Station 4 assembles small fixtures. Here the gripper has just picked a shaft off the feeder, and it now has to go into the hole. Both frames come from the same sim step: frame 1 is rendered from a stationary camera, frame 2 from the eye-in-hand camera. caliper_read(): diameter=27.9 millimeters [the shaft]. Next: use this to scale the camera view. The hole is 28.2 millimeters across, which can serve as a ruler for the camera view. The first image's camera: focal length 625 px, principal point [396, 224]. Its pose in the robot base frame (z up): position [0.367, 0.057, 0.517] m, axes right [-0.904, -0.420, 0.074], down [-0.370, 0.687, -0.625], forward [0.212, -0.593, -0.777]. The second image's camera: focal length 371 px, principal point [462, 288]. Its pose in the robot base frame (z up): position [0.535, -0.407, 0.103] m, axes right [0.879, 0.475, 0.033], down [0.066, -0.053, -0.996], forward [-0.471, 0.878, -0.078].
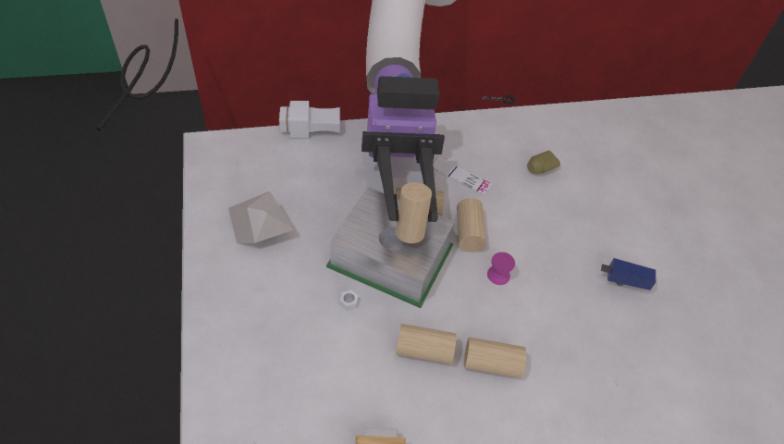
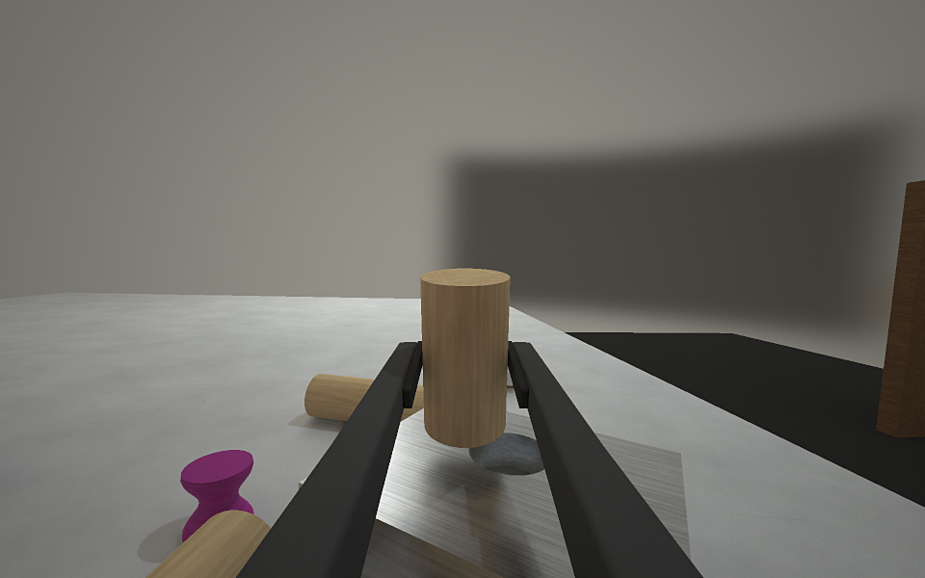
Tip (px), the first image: [410, 233]
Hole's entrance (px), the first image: [393, 238]
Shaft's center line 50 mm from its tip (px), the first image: [416, 192]
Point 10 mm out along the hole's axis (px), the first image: [393, 232]
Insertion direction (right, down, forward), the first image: [-0.07, 0.63, 0.78]
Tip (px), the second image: [464, 421]
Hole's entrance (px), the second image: [509, 451]
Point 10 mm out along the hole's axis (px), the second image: [510, 423]
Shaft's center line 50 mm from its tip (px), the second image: [465, 279]
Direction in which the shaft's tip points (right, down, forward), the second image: [0.00, 0.97, 0.23]
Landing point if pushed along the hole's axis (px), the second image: [463, 448]
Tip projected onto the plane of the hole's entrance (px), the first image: [409, 239]
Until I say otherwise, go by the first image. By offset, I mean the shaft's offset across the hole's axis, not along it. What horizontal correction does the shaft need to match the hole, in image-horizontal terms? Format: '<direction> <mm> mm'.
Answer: left 15.6 mm
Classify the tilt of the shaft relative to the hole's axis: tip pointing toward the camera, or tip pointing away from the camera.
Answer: Toward
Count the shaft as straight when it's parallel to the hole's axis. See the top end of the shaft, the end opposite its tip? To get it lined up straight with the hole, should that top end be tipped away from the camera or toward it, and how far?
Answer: Toward the camera, 9 degrees.
